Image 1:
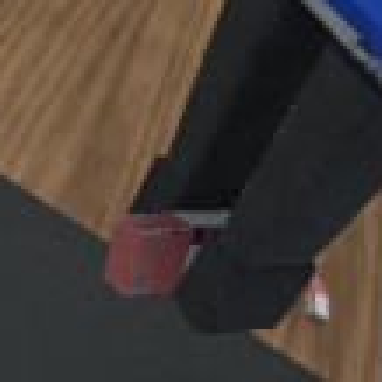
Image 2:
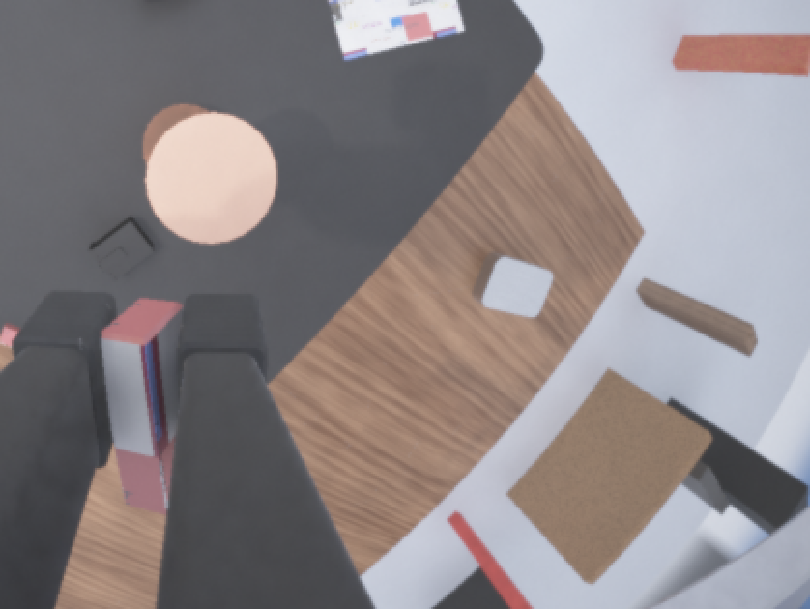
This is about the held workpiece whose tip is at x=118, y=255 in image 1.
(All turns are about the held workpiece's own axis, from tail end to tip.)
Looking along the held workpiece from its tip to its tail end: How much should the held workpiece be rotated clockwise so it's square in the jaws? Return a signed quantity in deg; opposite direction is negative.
18
